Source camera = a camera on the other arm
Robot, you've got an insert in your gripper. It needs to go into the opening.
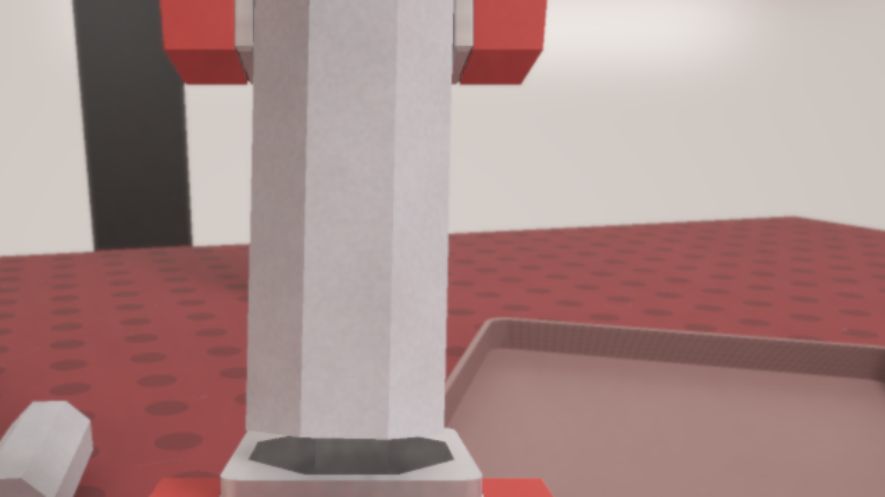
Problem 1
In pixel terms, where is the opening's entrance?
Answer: [351, 450]
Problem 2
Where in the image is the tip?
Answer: [345, 428]
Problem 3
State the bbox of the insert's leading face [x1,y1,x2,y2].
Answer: [247, 420, 442, 438]
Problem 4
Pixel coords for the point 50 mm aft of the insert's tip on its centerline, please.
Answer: [353, 29]
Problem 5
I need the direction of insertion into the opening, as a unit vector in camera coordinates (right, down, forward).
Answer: [0.00, 0.99, 0.11]
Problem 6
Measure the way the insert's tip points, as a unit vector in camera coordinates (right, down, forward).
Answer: [-0.02, 1.00, 0.01]
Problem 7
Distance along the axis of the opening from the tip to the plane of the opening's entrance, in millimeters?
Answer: 2.4 mm
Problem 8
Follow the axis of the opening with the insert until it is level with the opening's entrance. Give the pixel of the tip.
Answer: [345, 447]
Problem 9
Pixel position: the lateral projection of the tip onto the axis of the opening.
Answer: [351, 431]
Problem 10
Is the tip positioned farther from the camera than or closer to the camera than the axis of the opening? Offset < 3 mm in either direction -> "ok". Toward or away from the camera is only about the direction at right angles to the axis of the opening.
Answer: ok
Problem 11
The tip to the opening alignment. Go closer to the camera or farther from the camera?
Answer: Closer
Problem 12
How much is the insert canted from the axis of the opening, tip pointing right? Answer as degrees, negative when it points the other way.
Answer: -1
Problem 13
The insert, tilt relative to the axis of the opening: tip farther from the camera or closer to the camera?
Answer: Closer
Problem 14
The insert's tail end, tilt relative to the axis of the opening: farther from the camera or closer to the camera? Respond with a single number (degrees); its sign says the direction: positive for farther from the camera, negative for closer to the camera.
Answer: 6
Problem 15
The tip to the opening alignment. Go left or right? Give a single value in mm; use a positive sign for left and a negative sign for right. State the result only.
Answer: -0.8
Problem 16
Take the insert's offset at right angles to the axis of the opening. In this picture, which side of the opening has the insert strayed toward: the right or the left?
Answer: It has strayed toward the left.
